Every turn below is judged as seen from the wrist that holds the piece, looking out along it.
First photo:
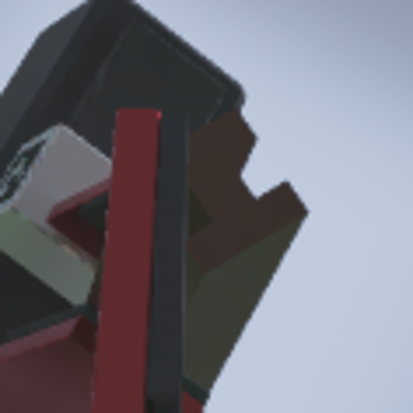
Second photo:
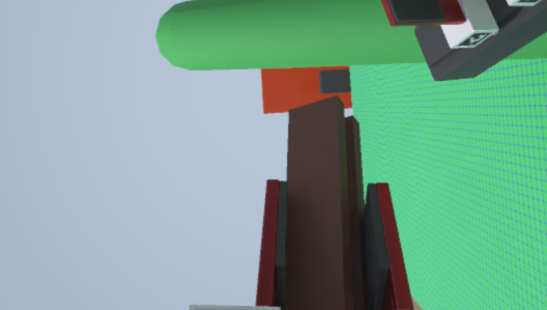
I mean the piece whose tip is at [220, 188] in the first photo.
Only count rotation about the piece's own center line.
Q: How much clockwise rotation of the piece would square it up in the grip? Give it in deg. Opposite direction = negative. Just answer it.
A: 29.7

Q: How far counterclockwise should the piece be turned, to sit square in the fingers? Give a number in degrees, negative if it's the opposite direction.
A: -29.7

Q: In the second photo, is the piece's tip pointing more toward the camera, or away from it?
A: Away
